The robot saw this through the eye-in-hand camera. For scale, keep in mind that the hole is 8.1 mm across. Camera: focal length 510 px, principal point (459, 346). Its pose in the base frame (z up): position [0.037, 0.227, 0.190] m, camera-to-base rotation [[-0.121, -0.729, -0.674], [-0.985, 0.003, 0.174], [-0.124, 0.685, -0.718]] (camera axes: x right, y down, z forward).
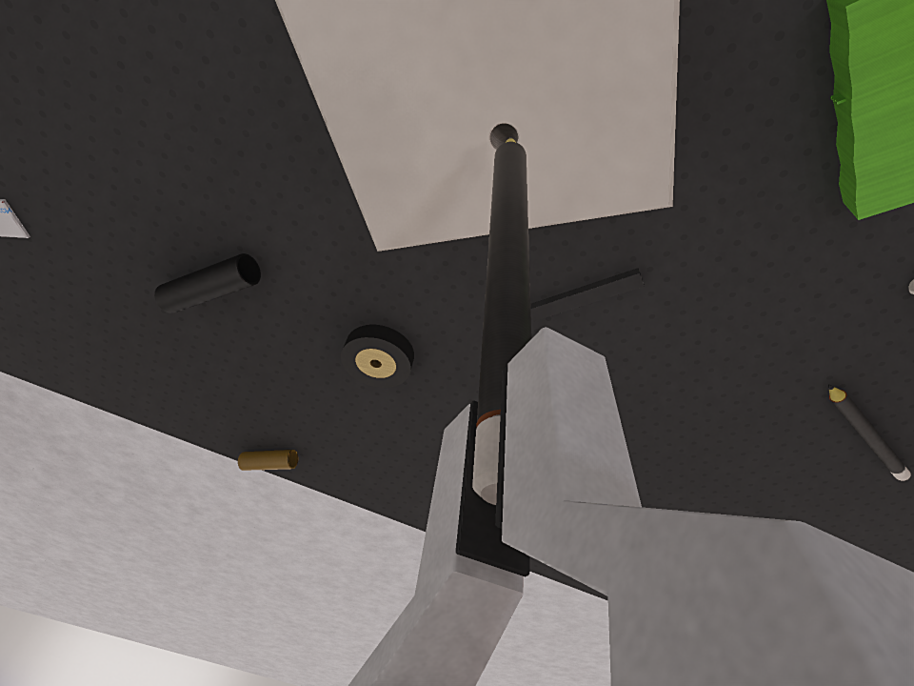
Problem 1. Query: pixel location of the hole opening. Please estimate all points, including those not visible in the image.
(503, 138)

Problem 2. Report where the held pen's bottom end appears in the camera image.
(510, 138)

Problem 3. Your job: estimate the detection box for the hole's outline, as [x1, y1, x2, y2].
[489, 123, 518, 152]

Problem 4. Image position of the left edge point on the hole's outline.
(489, 136)

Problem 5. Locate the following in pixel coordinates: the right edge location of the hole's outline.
(518, 140)

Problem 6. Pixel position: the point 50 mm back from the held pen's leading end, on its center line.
(508, 259)

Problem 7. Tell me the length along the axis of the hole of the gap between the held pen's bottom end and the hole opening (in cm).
2.0 cm

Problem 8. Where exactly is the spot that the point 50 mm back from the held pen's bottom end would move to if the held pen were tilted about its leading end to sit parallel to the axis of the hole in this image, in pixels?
(496, 250)

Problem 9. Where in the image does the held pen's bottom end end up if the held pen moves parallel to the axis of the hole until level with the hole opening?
(514, 109)

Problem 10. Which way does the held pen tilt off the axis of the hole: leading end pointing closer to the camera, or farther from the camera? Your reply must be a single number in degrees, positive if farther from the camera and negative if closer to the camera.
-2

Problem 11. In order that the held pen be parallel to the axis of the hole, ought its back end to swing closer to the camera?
Yes

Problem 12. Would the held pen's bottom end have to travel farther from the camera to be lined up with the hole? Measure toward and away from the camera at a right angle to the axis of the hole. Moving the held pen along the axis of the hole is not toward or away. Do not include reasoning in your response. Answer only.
Yes

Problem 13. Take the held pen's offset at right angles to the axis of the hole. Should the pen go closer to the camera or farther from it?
Farther

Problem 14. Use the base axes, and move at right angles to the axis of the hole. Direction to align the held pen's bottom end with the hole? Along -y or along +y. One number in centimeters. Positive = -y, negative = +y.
-0.3

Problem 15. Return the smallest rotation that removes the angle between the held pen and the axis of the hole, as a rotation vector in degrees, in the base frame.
[-2, 2, 0]

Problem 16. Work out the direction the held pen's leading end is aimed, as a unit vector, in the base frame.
[0.04, 0.04, -1.00]

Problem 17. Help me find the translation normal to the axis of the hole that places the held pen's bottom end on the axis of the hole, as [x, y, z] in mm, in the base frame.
[-7.6, 3.4, 0.0]

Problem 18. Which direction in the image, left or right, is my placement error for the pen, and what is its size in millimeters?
Right, 2 mm

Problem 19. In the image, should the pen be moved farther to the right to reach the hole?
No

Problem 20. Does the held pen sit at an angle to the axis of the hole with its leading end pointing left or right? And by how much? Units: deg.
Left, 3°

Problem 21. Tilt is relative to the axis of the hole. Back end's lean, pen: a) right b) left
a

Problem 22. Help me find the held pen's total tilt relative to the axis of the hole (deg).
3°
